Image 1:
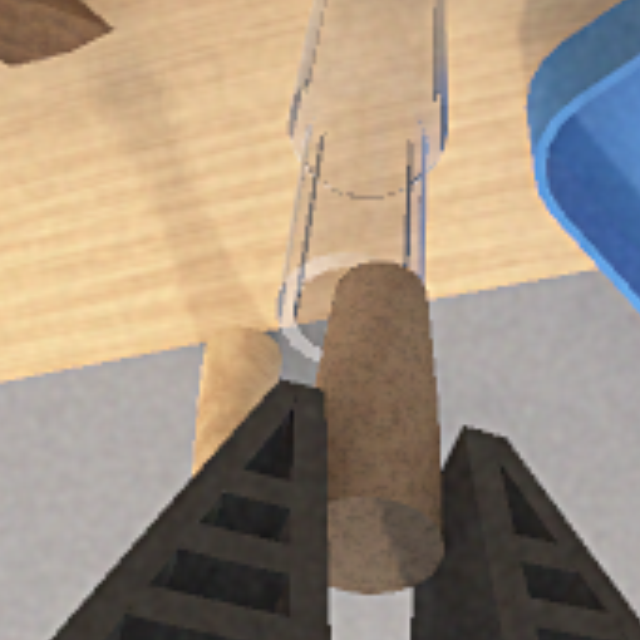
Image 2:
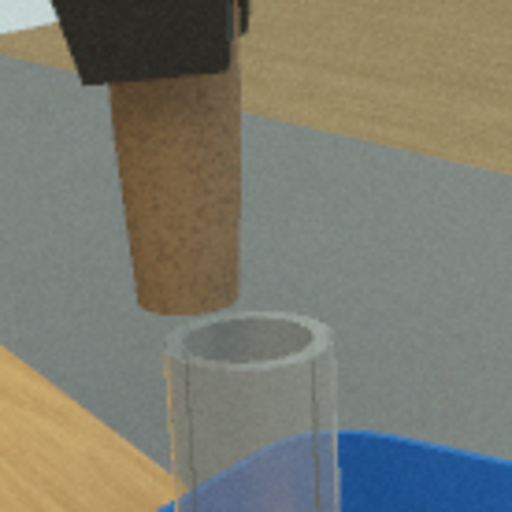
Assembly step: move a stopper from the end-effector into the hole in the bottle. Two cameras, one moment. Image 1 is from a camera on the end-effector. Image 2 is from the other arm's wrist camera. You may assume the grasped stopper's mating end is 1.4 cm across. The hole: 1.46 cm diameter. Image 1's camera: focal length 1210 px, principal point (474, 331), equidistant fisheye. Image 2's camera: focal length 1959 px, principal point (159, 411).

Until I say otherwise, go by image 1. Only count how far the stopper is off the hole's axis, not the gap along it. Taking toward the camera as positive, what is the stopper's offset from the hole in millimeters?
6 mm
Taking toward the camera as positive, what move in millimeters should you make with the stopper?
-6 mm
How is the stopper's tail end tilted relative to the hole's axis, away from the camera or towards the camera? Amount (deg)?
0°
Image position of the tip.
(380, 298)
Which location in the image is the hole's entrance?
(350, 313)
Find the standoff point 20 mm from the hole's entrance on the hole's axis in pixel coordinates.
(341, 422)
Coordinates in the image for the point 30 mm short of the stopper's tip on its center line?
(371, 479)
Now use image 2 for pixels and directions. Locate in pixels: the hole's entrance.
(248, 339)
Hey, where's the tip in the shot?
(188, 298)
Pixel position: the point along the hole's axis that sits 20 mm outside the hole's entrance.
(239, 165)
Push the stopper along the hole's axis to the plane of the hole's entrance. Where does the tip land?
(190, 334)
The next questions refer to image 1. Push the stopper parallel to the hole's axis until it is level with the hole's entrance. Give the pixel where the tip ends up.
(382, 277)
